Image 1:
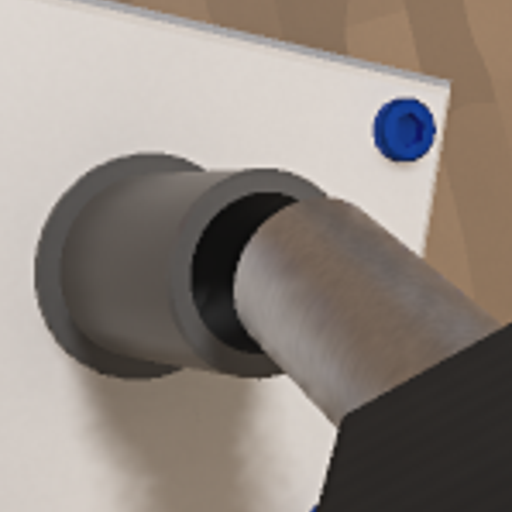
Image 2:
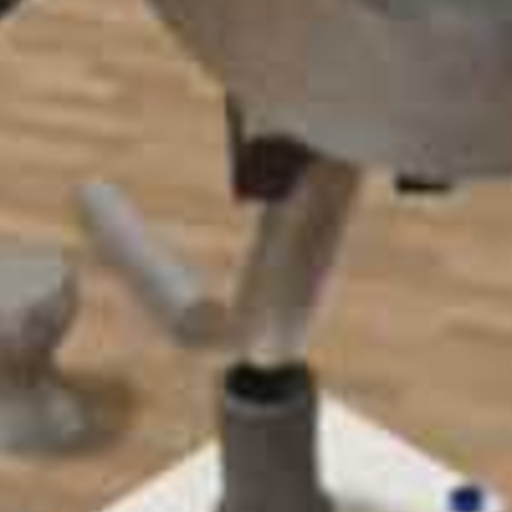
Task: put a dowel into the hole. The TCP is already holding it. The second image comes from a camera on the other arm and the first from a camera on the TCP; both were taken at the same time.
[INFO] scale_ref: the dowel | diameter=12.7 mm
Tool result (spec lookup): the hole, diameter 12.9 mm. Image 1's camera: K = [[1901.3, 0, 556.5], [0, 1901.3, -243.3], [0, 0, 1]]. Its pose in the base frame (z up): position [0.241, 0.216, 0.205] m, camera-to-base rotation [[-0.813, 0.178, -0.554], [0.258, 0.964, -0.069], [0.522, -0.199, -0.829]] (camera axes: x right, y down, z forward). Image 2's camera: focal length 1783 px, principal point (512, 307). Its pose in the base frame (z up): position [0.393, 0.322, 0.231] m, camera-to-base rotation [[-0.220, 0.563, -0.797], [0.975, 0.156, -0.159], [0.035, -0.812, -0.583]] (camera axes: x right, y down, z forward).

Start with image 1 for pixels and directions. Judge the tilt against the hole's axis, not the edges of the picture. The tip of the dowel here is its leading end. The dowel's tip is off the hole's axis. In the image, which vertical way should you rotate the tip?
Down
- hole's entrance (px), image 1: (265, 272)
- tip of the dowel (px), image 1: (310, 275)
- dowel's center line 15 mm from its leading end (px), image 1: (392, 352)
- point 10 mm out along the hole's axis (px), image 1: (315, 275)
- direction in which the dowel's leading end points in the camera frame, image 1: [-0.50, -0.13, 0.85]
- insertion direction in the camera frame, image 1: [-0.52, 0.20, 0.83]
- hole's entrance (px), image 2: (265, 380)
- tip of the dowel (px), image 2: (262, 335)
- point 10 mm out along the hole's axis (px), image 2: (262, 330)
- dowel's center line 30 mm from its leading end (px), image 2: (310, 199)
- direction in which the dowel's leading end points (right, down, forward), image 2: [-0.32, 0.67, 0.67]
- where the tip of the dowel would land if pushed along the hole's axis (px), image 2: (265, 380)
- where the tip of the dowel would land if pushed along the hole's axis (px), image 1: (265, 272)
